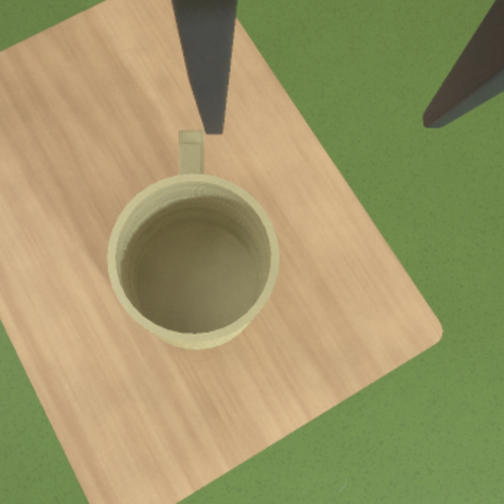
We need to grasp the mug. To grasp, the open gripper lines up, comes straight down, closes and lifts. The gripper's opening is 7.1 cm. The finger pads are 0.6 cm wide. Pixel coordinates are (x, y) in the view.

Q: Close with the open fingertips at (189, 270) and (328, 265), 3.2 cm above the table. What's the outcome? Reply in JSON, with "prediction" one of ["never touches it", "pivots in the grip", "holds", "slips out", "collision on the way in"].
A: {"prediction": "holds"}
